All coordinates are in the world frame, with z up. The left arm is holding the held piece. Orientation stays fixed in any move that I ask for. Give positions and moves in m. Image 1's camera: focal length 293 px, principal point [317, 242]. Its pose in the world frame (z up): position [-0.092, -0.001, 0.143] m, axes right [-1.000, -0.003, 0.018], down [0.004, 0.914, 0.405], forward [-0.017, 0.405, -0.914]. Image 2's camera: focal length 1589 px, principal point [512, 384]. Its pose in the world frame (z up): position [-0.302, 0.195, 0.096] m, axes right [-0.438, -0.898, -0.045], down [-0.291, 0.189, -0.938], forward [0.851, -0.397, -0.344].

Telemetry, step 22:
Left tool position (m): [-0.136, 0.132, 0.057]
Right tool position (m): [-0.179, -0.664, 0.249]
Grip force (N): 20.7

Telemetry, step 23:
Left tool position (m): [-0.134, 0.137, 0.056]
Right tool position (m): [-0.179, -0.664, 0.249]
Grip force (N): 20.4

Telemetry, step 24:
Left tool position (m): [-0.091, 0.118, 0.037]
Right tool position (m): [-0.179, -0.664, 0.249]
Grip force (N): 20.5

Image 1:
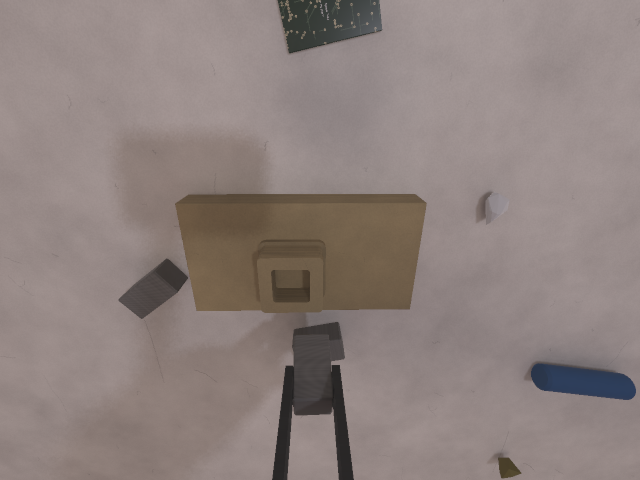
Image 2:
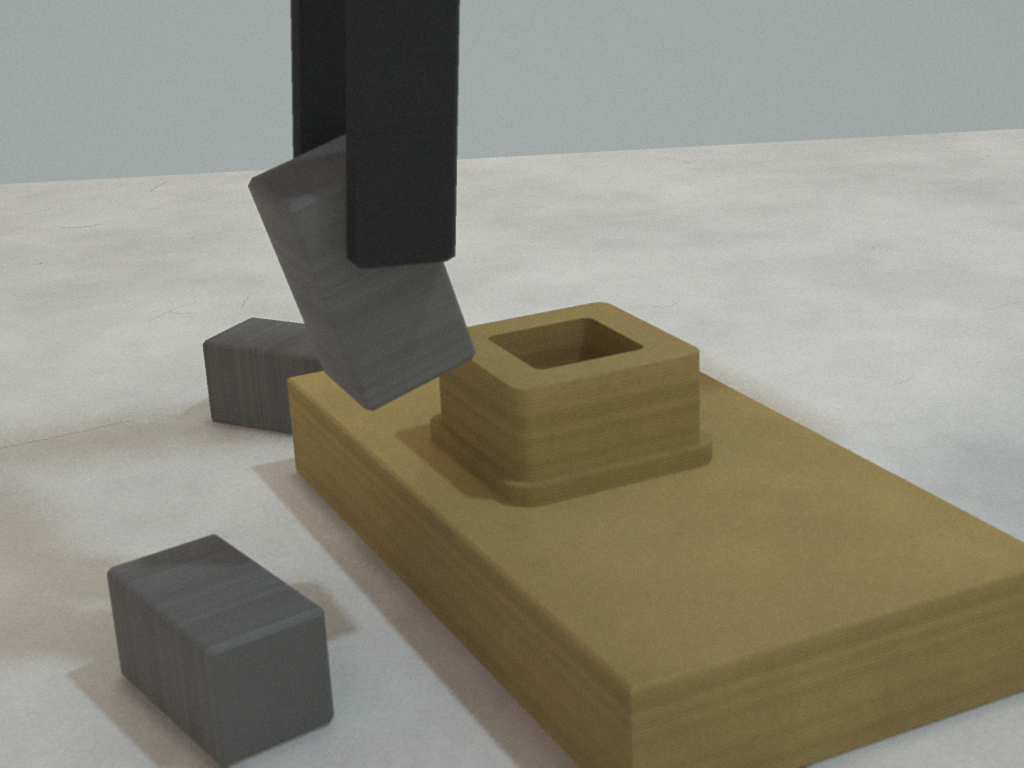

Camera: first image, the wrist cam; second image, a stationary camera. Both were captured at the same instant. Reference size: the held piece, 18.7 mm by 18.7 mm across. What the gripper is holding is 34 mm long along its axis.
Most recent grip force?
20.5 N
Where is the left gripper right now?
[-0.091, 0.118, 0.037]
